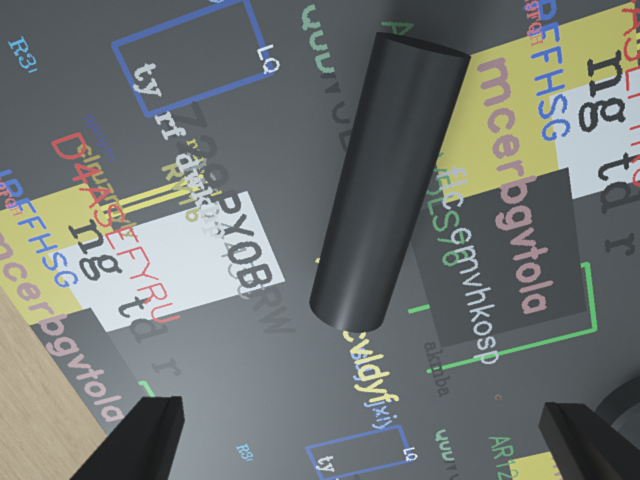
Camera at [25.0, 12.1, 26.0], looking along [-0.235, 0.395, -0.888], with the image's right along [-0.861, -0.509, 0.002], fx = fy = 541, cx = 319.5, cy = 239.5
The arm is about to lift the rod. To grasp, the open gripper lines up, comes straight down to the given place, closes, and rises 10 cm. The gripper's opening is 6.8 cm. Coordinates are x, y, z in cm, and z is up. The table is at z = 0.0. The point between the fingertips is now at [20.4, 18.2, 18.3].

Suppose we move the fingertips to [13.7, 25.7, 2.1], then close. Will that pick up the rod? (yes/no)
no

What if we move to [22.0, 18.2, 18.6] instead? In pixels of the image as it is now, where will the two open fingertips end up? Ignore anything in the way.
[101, 385] and [480, 391]

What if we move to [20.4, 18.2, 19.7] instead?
[166, 465] and [568, 471]

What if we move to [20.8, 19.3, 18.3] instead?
[146, 437] and [490, 442]

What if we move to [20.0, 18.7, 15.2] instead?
[222, 334] and [497, 339]

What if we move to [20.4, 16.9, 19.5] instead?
[201, 409] and [623, 415]
